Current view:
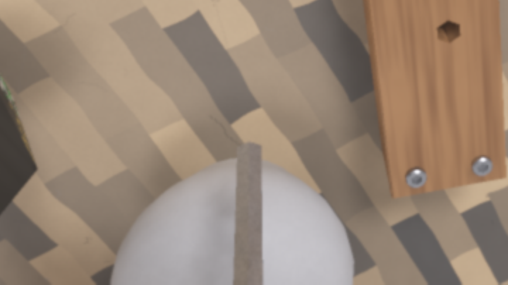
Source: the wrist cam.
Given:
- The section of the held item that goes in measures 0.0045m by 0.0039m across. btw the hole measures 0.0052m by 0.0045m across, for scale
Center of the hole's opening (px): (448, 31)
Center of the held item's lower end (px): (249, 149)
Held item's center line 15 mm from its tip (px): (248, 236)

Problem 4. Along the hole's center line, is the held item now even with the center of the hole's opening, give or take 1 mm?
No
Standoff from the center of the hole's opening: 18.3 mm
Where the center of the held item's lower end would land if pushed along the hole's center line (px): (254, 82)
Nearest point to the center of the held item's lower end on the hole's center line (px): (475, 90)

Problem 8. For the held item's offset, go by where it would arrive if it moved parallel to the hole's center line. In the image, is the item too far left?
Yes

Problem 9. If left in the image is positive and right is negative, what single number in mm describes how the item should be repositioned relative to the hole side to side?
-38.0 mm

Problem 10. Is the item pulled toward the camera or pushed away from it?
pushed

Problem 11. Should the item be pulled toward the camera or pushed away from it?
pulled

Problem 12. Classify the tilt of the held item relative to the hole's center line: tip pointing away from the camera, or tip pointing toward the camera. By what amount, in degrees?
10.3 deg toward

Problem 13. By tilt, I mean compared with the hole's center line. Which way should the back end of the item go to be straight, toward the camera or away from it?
Toward the camera, by 10.3°.

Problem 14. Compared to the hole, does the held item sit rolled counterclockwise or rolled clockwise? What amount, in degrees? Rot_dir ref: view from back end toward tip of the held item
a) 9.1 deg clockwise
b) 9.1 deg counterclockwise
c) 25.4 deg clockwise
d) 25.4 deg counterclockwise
a
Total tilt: 10.3 deg
